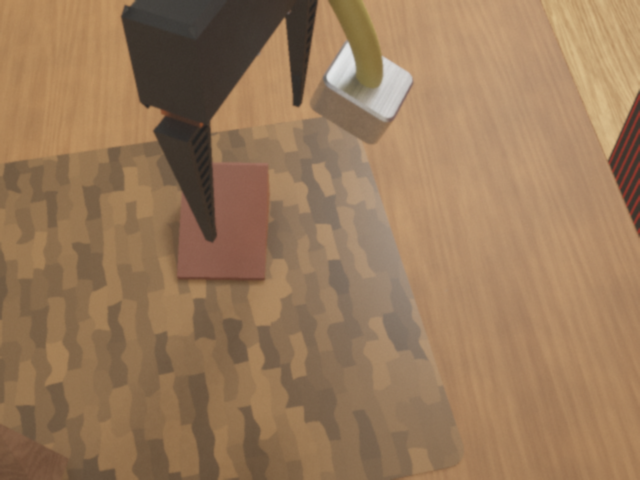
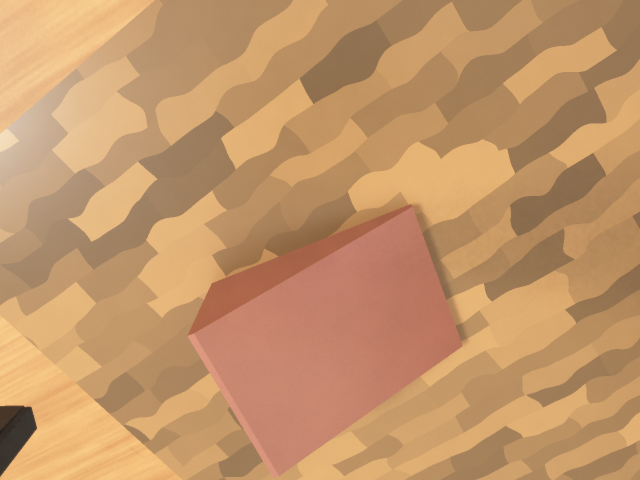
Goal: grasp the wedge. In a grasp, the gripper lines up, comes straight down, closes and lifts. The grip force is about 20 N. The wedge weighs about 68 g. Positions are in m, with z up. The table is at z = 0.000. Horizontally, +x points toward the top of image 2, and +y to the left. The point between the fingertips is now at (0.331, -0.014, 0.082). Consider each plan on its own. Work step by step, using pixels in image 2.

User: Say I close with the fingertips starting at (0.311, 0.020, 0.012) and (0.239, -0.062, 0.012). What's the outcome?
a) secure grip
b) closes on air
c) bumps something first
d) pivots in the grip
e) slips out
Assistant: Open fingertips: (236, 312) and (464, 476)
Their height above the table: 0.012 m
Way in: a finger hits the wedge at (206, 342).
Answer: c

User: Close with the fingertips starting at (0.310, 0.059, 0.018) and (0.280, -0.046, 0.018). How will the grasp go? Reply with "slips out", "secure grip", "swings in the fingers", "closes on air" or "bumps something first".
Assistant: Open fingertips: (105, 325) and (434, 399)
Their height above the table: 0.018 m
Way in: clear.
The fingers overlap it by 0.015 m from their tips.
They meet a corner or a slope.
That's too steep for friction to hold.
Answer: slips out
